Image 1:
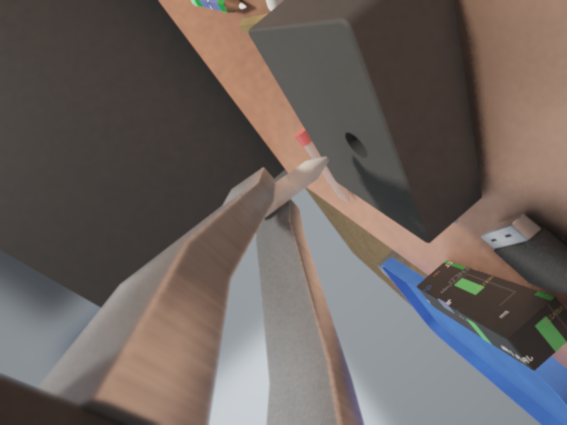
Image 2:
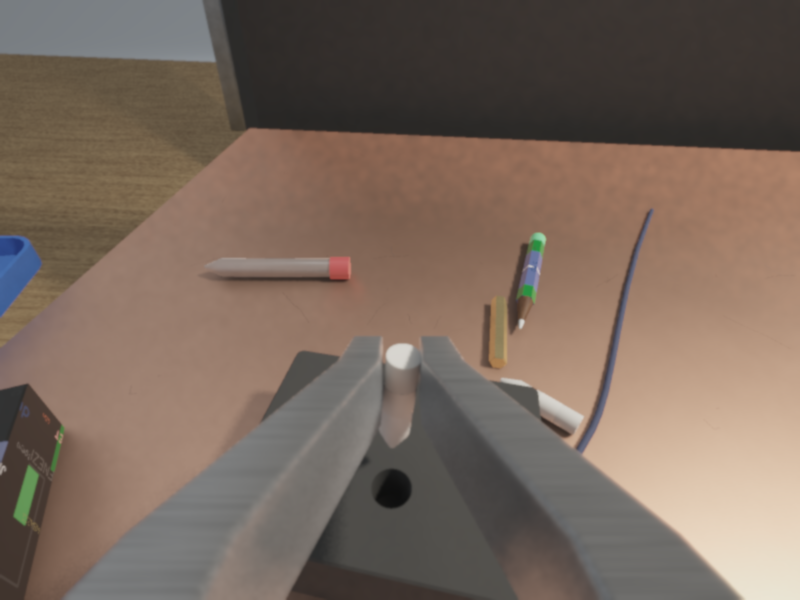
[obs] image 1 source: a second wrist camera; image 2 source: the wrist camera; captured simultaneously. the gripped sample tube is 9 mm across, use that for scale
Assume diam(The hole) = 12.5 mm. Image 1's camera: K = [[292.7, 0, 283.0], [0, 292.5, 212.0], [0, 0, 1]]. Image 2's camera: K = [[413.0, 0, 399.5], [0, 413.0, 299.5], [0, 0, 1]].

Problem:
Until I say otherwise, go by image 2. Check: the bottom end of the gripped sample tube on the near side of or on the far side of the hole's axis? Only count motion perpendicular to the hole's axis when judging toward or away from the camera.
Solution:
far side
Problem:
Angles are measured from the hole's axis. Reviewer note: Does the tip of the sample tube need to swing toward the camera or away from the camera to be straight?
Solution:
The tip needs to swing 2° away from the camera.
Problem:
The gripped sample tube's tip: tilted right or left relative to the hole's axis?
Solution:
left
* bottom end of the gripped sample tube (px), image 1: (327, 158)
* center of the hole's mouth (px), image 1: (356, 145)
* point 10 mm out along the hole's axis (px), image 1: (336, 161)
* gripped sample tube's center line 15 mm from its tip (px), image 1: (298, 179)
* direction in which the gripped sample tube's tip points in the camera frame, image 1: [0.81, -0.59, 0.01]
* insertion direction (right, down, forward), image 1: [0.76, -0.65, 0.02]
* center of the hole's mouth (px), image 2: (391, 487)
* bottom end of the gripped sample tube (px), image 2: (392, 444)
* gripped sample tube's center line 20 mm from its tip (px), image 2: (398, 401)
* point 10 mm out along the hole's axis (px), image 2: (392, 470)
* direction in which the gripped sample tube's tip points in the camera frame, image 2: [-0.09, 0.80, 0.59]
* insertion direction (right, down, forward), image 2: [-0.03, 0.78, 0.62]
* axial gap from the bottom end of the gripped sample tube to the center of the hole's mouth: 10.1 mm
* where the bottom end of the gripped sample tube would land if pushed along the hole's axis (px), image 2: (391, 462)
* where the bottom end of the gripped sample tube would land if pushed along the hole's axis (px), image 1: (345, 142)
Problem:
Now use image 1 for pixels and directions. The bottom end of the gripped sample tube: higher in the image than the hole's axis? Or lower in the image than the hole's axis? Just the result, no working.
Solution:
higher
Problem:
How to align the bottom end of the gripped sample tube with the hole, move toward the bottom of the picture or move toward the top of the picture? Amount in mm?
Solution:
3.5 mm down
